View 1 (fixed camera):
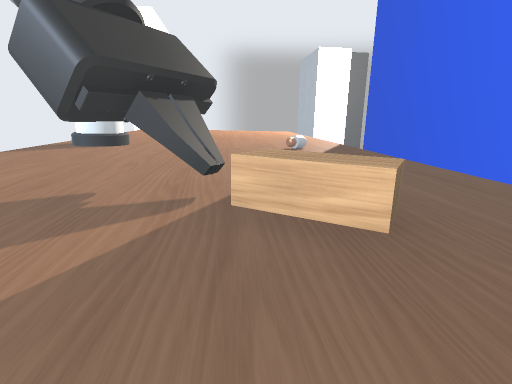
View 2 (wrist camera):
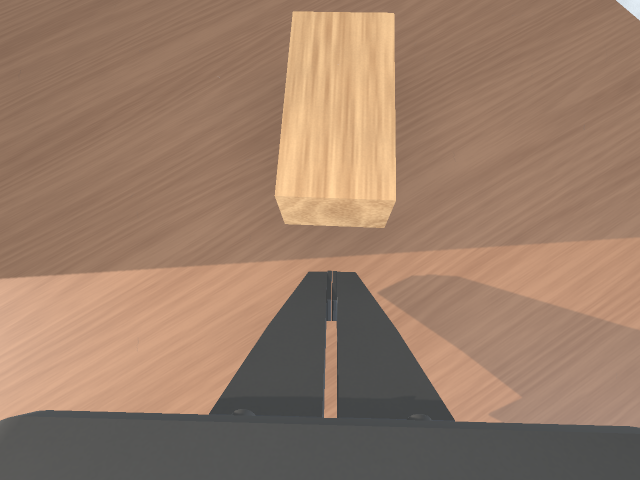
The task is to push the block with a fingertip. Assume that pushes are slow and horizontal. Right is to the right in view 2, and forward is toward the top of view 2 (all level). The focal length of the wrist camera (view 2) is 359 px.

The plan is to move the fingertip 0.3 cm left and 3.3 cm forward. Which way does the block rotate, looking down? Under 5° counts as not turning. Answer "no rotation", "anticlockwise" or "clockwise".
no rotation

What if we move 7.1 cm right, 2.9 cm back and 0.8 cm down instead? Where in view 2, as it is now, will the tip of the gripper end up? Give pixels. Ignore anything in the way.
[521, 360]

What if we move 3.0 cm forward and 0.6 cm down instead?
[331, 212]

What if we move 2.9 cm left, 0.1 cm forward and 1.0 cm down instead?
[260, 283]
